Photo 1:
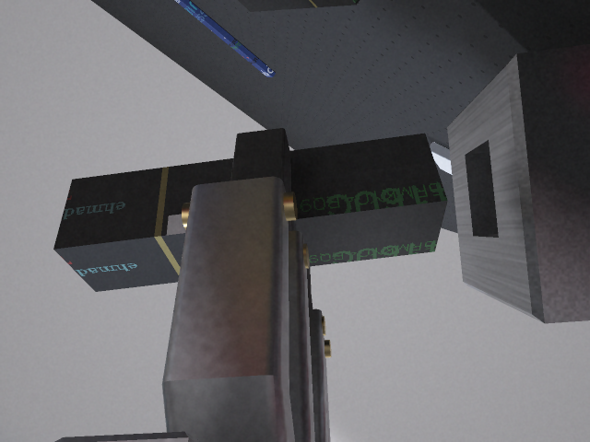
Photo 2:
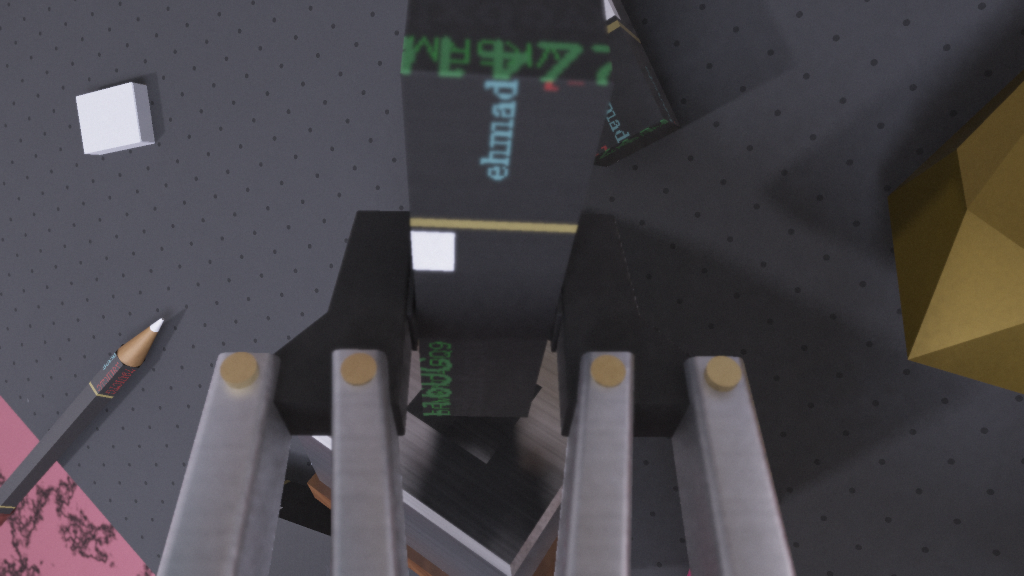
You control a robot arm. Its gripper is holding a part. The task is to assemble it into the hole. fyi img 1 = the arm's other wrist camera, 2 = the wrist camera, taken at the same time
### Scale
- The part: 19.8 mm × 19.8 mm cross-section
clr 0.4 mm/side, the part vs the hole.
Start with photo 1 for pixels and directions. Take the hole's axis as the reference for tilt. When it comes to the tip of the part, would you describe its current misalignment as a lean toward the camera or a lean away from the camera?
Away
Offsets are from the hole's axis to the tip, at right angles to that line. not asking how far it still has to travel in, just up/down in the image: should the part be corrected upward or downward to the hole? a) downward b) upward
a
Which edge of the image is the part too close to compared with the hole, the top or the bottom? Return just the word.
top
